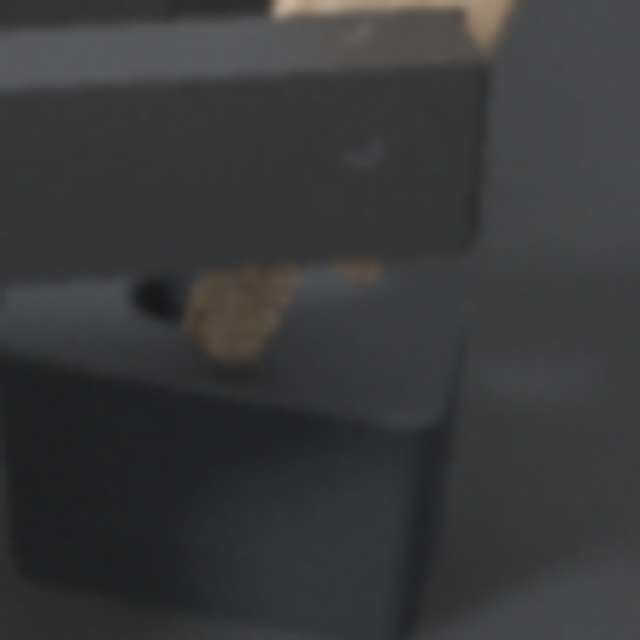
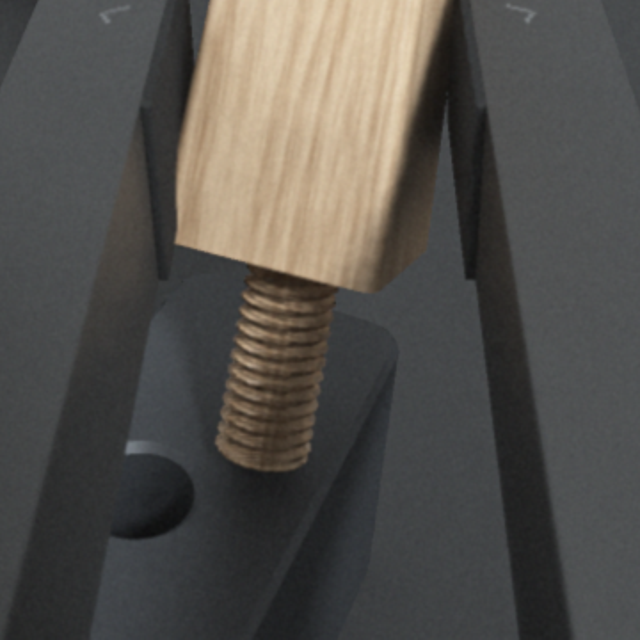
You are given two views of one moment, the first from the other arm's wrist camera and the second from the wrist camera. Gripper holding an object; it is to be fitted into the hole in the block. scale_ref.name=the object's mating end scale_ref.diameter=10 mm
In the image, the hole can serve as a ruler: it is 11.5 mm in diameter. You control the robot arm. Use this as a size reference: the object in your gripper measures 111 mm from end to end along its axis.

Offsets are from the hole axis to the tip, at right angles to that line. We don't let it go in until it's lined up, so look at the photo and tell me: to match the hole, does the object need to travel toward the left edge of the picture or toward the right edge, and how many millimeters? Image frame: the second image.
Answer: Toward the left edge, 12.5 mm
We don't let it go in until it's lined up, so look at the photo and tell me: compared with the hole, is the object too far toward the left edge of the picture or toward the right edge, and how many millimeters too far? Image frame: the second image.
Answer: Toward the right edge, 12.5 mm
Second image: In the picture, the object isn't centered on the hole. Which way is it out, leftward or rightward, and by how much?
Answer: Rightward, 12.5 mm
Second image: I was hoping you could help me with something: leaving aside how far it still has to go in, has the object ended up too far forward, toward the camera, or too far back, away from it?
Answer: back
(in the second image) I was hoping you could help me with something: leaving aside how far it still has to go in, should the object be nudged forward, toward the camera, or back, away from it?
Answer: forward
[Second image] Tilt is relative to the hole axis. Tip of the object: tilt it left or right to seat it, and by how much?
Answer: Right by 7°
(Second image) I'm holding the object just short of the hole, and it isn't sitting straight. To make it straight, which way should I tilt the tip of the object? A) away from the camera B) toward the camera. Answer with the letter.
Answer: A
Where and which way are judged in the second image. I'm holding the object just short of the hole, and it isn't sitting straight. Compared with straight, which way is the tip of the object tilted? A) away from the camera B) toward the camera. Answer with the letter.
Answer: B
